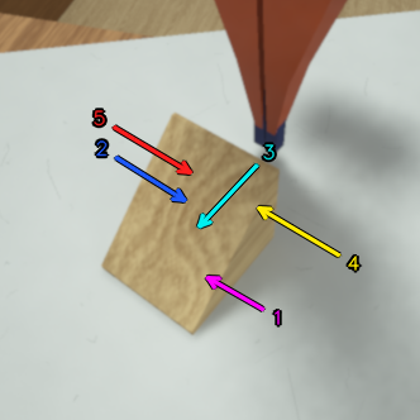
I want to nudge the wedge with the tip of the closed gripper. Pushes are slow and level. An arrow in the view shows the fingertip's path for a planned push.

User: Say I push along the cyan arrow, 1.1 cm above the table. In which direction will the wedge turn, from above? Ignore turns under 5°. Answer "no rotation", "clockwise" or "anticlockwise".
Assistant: no rotation
